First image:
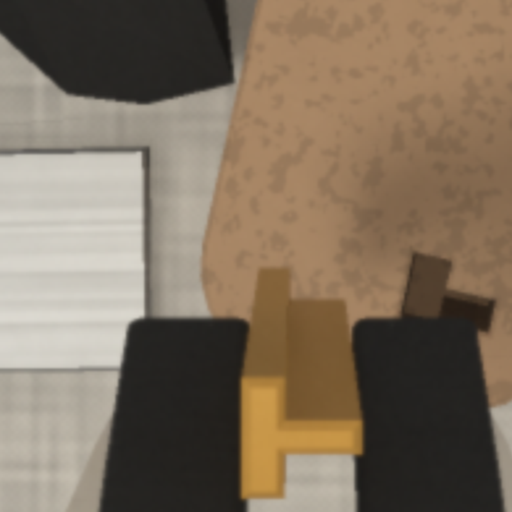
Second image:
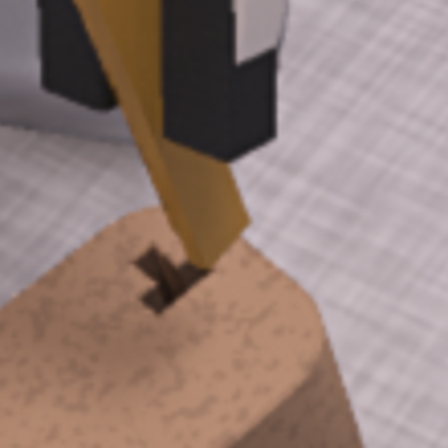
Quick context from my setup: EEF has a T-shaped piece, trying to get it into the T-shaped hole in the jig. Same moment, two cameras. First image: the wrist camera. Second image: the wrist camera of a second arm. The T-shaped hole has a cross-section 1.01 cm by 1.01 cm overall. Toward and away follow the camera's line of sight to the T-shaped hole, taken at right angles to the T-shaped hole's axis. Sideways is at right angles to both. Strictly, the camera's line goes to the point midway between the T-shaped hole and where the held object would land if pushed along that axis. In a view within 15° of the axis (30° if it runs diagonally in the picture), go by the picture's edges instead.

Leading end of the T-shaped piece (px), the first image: [301, 310]
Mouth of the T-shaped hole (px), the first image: [448, 306]
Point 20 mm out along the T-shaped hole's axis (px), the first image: [445, 330]
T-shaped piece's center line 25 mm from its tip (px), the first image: [301, 359]
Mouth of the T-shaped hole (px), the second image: [163, 271]
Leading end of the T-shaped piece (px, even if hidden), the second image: [205, 239]
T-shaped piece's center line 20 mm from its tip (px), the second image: [163, 133]
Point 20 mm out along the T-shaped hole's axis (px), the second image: [127, 186]
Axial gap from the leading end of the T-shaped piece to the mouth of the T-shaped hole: 20 mm
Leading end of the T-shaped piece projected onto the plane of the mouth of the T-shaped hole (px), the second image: [237, 321]
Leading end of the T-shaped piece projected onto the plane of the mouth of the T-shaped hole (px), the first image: [318, 289]
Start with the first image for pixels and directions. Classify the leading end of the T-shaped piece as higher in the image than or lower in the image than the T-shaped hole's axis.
Higher
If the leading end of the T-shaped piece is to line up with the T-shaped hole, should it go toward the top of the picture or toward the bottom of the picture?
Down
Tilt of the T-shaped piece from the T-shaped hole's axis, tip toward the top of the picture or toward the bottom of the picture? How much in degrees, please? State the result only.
3 degrees up
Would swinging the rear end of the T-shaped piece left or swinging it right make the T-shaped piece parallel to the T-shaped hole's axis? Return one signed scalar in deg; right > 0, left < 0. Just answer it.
-5
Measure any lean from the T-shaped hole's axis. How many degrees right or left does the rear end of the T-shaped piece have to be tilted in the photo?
5° left.
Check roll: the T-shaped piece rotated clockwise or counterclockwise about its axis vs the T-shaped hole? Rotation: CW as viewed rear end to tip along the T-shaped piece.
Counterclockwise
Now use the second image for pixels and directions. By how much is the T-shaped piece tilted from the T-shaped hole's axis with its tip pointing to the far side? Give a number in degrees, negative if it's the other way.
-6
